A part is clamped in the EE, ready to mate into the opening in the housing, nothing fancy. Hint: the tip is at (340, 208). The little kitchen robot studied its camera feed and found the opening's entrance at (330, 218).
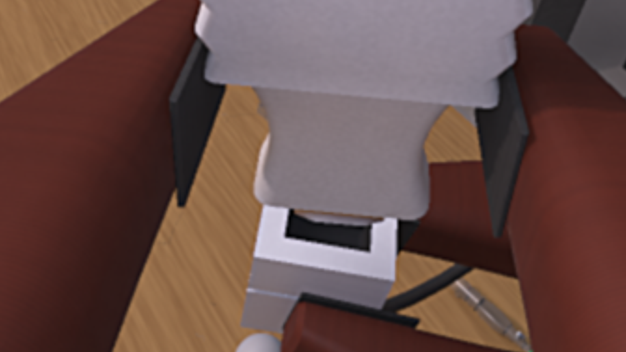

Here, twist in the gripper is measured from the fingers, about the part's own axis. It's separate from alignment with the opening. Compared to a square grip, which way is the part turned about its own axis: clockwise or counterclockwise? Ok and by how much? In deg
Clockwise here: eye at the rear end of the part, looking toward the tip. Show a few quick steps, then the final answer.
Across its tip, its midline runs from (316, 206) to (363, 211)
Square in the fingers, that would run from (316, 206) to (363, 211)
So it's rolled about 0°
Answer: 0°
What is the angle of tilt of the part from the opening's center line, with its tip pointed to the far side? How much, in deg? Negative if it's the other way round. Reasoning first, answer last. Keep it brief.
Tip at (340, 208)
30 mm back along its center line: (350, 89)
If it were straight, that would be at (384, 74)
The difference has a component of 21.6 px to the near side
At about 5.79 px/mm, that's 21.6 / 5.79 = 3.7 mm
Its rear end leans asin(3.7 / 30) = 7° that way, so its tip points to the far side
Answer: +7
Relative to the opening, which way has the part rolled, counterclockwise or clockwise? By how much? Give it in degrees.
1° counterclockwise
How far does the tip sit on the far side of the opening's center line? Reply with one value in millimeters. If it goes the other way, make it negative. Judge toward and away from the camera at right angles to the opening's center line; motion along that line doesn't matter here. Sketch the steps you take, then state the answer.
Tip at (340, 208), opening at (330, 218)
Gap along the axis ≈ 12.2 mm
Pushed straight in, it lands at (326, 249)
Its miss has a component of 31.2 px to the near side
Scale that way ≈ 5.22 px/mm
Offset = 31.2 / 5.22 = 6.0 mm
Answer: -6.0
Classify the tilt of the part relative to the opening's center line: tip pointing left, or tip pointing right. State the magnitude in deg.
6° right
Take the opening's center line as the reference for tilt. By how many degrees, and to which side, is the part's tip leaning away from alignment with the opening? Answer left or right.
6 degrees, right
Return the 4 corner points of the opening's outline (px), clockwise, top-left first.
(292, 185), (373, 200), (370, 253), (283, 237)
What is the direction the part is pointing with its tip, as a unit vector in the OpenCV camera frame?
[-0.05, 0.67, 0.74]
